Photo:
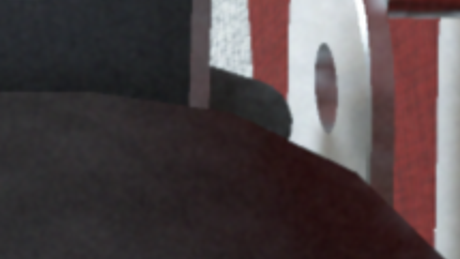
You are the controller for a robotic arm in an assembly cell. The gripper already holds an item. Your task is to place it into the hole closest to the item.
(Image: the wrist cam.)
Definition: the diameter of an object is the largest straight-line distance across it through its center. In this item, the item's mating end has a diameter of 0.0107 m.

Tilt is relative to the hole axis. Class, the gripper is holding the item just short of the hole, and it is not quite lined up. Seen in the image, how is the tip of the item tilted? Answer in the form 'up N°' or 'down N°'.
down 17.3°
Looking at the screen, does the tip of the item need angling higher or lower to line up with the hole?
Higher
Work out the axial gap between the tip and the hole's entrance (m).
0.0043 m
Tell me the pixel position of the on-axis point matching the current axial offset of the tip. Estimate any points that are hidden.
(291, 87)
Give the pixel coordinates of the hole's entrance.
(325, 87)
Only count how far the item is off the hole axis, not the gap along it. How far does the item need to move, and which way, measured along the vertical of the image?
5.7 mm toward the top
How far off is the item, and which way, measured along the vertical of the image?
5.7 mm toward the bottom
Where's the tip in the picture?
(289, 133)
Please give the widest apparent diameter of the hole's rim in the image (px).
90 px
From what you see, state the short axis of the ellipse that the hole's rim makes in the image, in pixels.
23 px
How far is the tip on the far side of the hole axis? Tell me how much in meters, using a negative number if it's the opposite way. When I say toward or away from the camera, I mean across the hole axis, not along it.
0.0024
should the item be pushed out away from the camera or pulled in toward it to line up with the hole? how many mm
pulled in toward the camera, 2.4 mm
